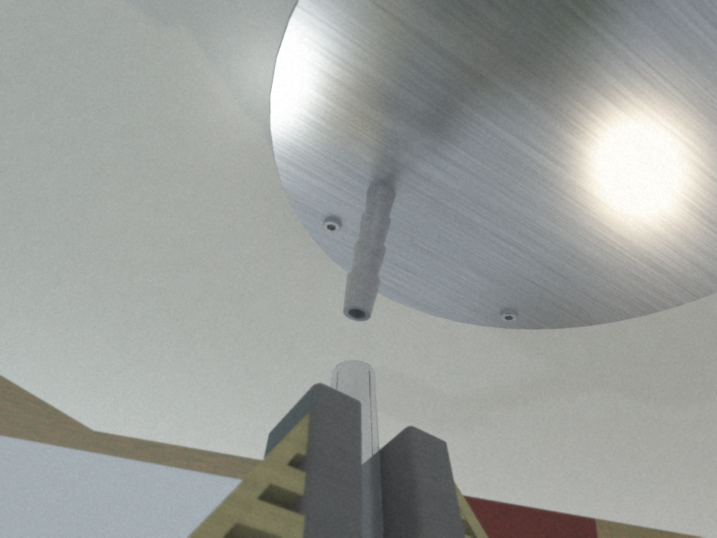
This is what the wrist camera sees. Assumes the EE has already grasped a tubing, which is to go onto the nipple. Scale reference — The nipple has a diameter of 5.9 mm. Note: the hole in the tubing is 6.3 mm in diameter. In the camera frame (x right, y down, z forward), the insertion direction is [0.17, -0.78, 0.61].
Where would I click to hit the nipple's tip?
[356, 313]
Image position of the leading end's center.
[353, 375]
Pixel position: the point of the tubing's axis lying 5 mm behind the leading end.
[353, 395]
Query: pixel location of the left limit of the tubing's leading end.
[331, 372]
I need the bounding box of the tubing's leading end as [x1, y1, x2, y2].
[331, 358, 375, 390]
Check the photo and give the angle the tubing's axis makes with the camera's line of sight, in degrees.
47
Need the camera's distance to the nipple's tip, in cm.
6.9 cm
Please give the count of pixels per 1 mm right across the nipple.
6.1
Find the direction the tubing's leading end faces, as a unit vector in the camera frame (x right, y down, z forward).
[0.00, -0.54, 0.84]
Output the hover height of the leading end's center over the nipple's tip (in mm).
3.1
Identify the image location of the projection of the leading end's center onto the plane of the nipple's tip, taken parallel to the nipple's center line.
[356, 360]
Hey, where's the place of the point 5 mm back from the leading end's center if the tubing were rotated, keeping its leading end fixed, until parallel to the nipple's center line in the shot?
[348, 400]
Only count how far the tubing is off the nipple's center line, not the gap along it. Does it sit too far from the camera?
Yes.
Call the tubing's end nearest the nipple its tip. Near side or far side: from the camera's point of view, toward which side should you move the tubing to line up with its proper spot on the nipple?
Near side
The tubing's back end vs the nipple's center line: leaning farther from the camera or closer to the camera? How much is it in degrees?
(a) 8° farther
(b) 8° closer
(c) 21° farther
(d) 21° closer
d
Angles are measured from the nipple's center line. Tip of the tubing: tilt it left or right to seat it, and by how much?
Right by 7°
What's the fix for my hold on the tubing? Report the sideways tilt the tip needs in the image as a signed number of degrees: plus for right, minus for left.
7°
